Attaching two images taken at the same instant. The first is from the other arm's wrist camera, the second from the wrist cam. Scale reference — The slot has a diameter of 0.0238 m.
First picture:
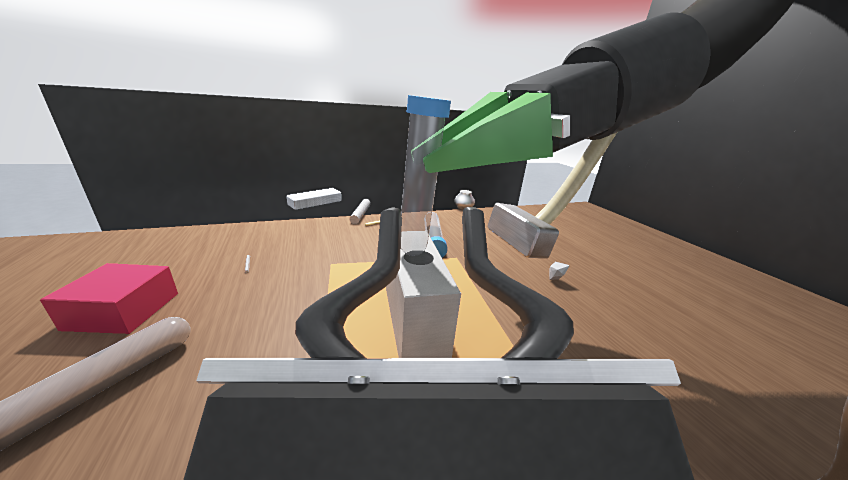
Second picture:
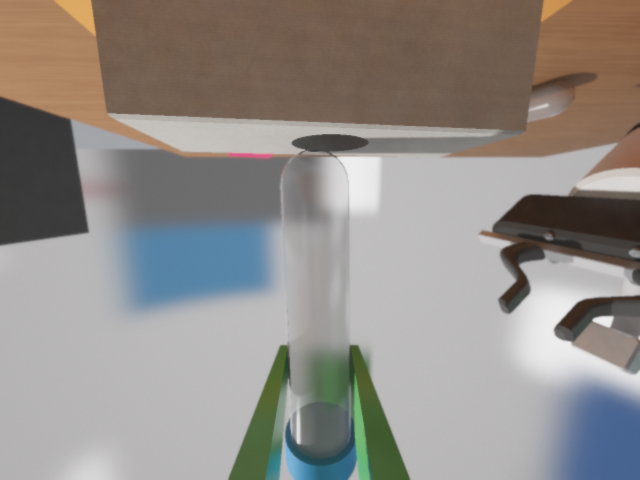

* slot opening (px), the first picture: (418, 257)
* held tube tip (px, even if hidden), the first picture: (411, 253)
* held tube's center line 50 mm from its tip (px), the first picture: (418, 193)
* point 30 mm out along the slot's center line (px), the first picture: (421, 221)
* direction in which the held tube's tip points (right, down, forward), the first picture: [-0.12, 0.89, 0.44]
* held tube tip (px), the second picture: (314, 150)
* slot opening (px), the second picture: (329, 144)
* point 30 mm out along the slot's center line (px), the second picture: (329, 239)
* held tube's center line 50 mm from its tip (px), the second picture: (317, 297)
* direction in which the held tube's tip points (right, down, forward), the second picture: [-0.02, -0.99, -0.13]
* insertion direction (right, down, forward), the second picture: [0.00, -0.99, -0.17]
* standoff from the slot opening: 1 mm
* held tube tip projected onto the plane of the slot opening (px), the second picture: (314, 147)
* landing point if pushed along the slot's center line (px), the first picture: (411, 254)
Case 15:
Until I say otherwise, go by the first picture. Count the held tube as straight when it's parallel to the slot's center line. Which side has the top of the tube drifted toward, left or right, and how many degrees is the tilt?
Right, 3°
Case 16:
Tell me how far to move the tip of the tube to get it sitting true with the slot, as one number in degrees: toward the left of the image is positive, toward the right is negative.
-3°
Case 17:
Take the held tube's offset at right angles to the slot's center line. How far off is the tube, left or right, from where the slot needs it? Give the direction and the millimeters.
6 mm left
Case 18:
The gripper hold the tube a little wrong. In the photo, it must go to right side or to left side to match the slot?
Right side
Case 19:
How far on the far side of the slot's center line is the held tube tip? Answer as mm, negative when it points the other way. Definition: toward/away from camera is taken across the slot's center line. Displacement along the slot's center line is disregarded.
3
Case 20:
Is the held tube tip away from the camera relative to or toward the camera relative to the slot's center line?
away
